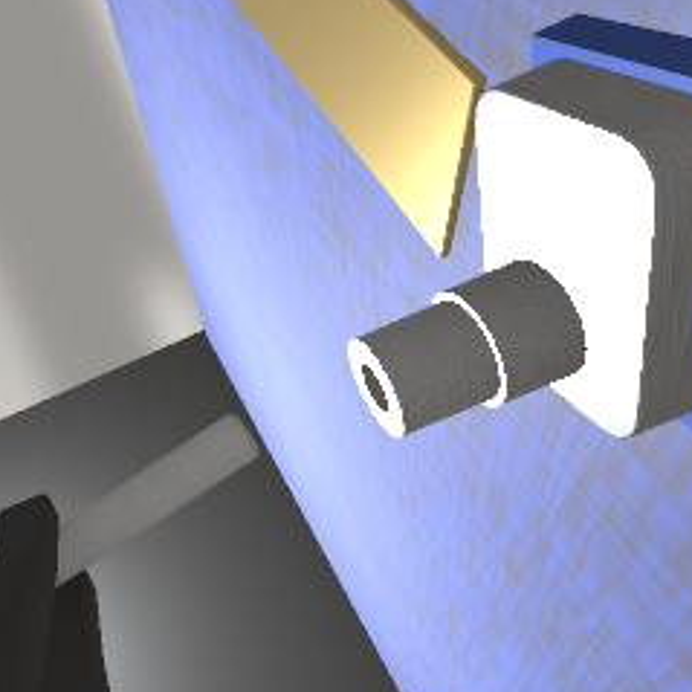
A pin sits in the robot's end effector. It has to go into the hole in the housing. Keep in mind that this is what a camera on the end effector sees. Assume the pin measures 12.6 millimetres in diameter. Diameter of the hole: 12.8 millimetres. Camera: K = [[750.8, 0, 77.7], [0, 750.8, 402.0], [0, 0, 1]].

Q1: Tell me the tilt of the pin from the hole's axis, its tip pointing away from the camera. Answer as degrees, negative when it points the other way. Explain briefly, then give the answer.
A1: If it were straight, the pin would be seen about 84° from end-on
It's seen about 89° from end-on
Its tail end leans 89 - 84 = 5° further from the camera, so its tip points nearer to the camera
So: -5
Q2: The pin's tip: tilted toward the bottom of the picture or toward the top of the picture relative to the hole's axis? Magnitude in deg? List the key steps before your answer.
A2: Tip at (248, 432)
50 mm back along its center line: (81, 541)
If it were straight, that would be at (62, 511)
The difference has a component of 35.4 px toward the bottom of the picture
At about 4.0 px/mm, that's 35.4 / 4.0 = 8.8 mm
Its tail end leans asin(8.8 / 50) = 10° that way, so its tip points toward the top of the picture
So: 10 degrees up
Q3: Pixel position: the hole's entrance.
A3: (374, 388)
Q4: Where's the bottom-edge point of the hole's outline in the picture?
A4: (386, 412)
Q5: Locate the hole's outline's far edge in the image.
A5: (368, 391)
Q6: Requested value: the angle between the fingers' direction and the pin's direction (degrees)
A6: 88
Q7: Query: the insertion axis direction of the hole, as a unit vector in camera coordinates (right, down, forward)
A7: [0.91, -0.40, -0.09]
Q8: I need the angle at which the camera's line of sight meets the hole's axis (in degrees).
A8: 75
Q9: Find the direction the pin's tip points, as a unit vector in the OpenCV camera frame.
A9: [0.81, -0.56, -0.15]
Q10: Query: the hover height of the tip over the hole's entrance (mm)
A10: 32.3
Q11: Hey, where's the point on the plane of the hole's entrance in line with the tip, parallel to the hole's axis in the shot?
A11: (372, 378)
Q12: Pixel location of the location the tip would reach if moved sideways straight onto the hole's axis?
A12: (251, 441)
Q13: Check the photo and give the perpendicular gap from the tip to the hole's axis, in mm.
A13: 3.2
